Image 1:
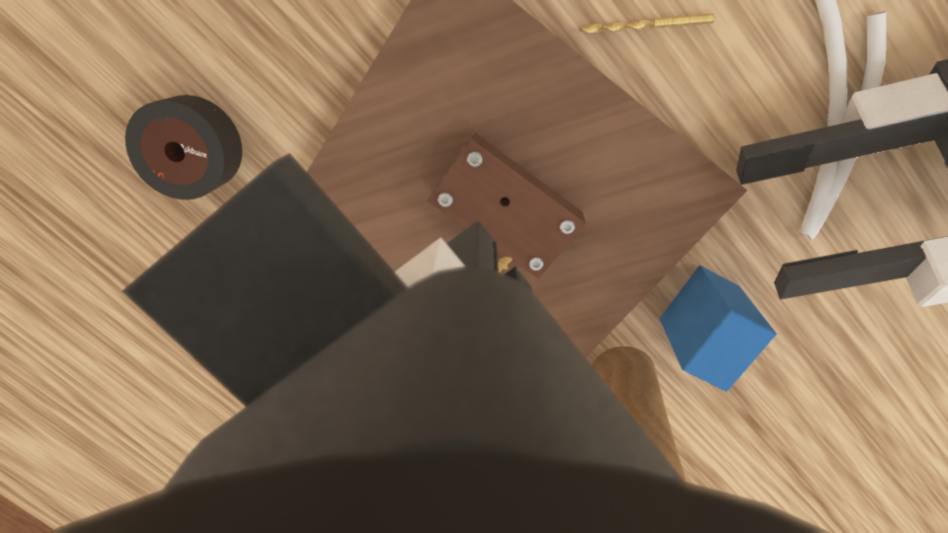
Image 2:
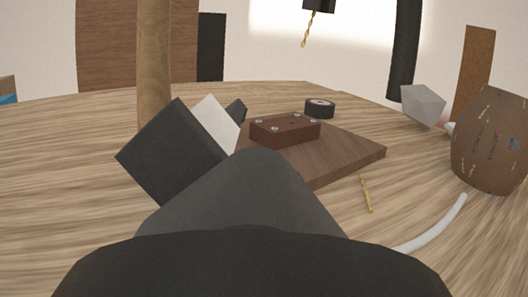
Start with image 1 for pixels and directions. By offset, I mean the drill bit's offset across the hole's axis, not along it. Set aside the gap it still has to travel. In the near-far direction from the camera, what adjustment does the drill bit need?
Move it farther from the camera.

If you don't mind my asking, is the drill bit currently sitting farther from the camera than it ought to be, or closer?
closer

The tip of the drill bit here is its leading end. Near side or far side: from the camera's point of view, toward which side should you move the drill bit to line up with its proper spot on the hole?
Far side

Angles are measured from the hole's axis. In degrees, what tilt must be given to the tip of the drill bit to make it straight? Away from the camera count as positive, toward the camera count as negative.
-12°

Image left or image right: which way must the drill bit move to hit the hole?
Image left

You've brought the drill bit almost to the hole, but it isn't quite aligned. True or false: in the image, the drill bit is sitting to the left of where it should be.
False

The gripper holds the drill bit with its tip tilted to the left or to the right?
The tip is tilted to the right.

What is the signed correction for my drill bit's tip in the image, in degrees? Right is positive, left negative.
-12°
